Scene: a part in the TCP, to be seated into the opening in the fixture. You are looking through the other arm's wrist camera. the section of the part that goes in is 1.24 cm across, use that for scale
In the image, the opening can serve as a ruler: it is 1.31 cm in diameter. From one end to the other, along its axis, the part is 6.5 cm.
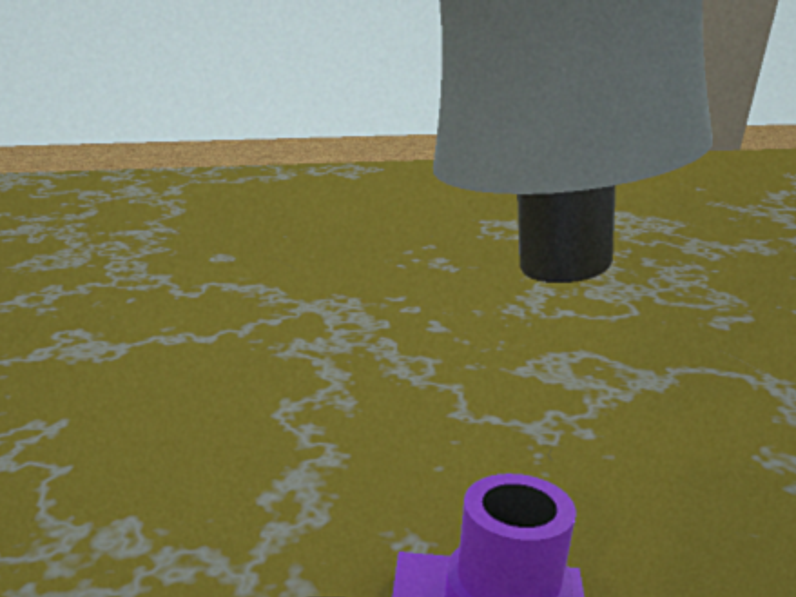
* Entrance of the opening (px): (519, 504)
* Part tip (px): (565, 266)
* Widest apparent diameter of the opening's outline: 76 px
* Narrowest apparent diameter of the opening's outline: 44 px
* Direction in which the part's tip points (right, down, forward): [0.16, 0.82, 0.54]
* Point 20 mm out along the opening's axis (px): (533, 405)
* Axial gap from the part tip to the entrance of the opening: 45.0 mm
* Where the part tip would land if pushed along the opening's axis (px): (526, 522)
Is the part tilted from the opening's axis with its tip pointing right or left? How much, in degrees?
Right, 8°
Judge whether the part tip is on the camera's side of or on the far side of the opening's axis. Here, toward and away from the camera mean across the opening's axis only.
Camera's side
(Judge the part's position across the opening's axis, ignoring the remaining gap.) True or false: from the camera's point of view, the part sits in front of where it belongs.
True
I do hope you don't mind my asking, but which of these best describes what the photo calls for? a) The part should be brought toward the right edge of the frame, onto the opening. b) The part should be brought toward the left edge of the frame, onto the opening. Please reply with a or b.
b
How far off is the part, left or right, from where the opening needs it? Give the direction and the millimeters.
1.6 mm right
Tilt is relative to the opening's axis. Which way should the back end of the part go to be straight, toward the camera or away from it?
Away from the camera, by 4°.
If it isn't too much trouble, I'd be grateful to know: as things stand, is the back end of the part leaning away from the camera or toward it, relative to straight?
Toward
